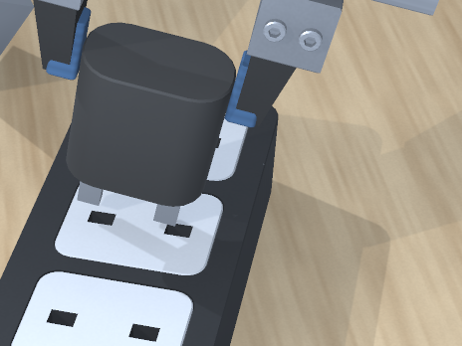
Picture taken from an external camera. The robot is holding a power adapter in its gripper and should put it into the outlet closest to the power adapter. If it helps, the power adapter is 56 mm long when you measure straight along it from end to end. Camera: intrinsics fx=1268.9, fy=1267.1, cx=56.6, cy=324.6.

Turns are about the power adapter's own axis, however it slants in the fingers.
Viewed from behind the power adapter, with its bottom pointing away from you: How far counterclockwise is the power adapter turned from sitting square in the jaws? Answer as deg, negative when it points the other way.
0
